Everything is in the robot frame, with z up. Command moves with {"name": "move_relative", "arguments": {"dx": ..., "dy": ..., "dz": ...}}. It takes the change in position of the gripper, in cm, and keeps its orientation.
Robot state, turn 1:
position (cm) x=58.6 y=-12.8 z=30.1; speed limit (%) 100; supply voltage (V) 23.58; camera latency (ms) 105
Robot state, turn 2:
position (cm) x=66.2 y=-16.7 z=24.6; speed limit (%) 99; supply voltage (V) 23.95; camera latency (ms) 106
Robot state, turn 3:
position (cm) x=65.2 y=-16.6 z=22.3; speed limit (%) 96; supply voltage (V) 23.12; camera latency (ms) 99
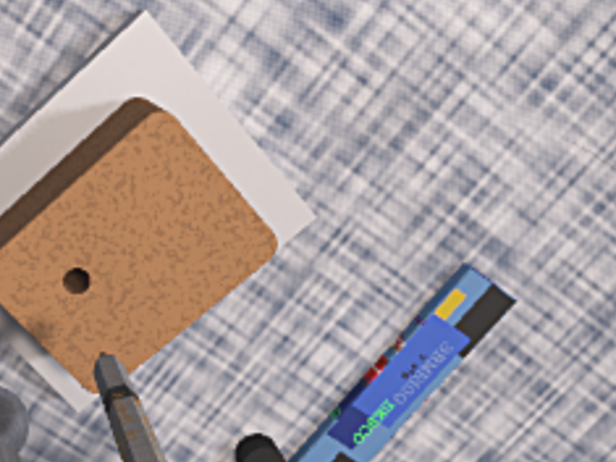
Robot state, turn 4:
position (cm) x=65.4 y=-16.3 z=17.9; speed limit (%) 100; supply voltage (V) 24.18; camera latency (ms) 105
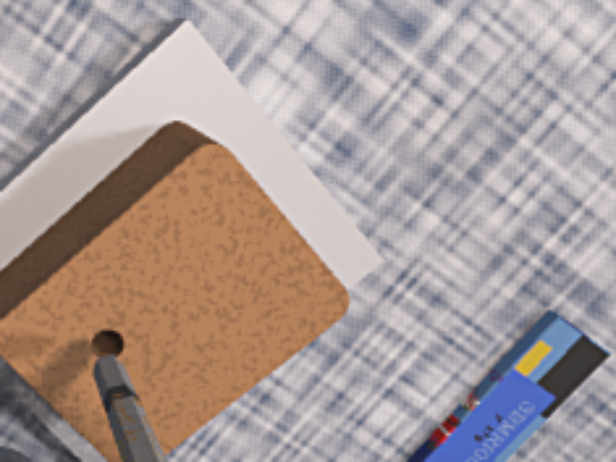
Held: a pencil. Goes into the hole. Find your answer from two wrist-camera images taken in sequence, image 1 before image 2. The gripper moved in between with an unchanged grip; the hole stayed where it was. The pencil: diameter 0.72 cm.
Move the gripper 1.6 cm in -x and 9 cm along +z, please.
{"name": "move_relative", "arguments": {"dx": -1.6, "dy": 0.0, "dz": 9.0}}
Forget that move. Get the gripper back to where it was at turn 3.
{"name": "move_relative", "arguments": {"dx": -0.2, "dy": -0.3, "dz": 4.4}}
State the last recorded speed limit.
100%
